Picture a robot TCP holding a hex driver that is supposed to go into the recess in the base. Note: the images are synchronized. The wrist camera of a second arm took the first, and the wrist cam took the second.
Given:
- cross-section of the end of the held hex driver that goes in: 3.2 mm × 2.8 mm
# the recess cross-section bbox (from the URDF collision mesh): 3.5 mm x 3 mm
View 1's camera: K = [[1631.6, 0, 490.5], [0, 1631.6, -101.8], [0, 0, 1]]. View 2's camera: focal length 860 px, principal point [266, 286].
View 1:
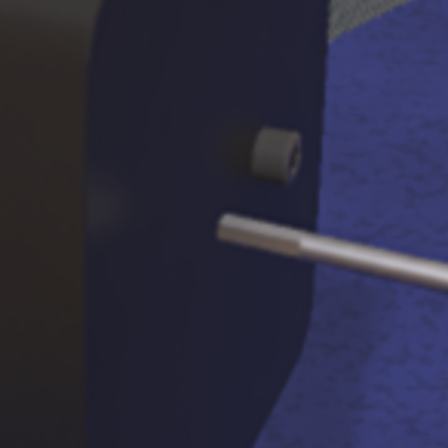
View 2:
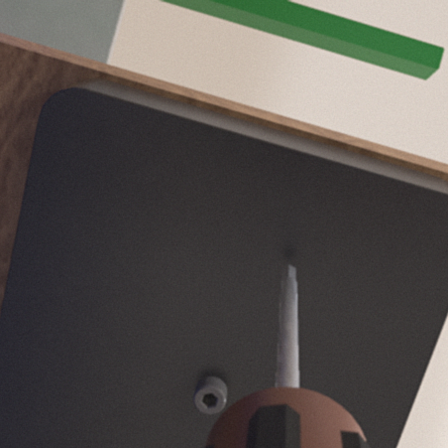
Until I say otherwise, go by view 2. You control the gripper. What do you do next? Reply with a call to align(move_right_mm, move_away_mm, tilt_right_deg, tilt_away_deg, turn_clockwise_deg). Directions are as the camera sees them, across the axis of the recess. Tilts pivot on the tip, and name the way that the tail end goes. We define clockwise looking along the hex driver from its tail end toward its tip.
align(-13.6, 32.4, 1, 4, 16)
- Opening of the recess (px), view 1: [294, 159]
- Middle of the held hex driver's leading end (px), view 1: [221, 227]
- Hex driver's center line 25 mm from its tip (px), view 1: [430, 275]
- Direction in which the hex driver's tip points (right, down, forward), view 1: [-0.96, -0.17, 0.20]
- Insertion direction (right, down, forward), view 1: [-0.98, -0.13, 0.15]
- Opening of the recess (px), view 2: [209, 400]
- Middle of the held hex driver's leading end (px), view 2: [288, 271]
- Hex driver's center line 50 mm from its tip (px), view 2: [287, 354]
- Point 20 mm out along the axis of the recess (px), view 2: [200, 446]
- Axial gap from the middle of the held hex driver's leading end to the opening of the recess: 1 mm
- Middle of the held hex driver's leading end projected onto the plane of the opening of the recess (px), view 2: [288, 269]
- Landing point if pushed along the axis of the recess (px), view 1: [210, 225]

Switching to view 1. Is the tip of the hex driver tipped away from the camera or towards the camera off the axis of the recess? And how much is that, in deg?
Away, 3°

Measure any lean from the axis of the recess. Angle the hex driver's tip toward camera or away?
toward
